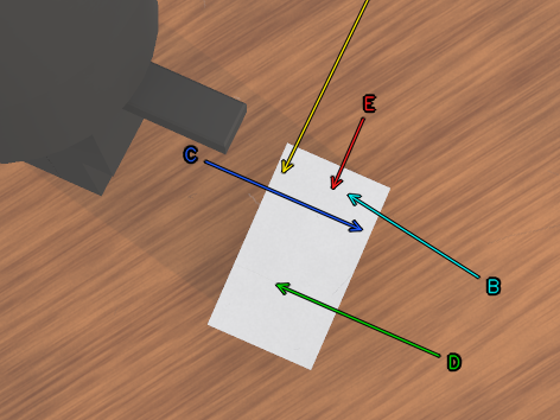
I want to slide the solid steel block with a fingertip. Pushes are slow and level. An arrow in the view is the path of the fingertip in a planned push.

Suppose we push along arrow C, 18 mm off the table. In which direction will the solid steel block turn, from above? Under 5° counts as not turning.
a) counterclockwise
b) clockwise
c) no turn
b
